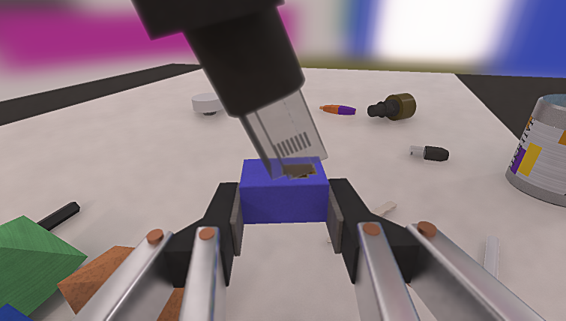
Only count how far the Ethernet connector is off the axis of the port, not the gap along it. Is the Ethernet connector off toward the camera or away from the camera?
toward the camera
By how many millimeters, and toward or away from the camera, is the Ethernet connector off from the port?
39.0 mm toward the camera.
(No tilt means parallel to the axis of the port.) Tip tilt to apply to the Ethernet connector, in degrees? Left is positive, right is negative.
+22°
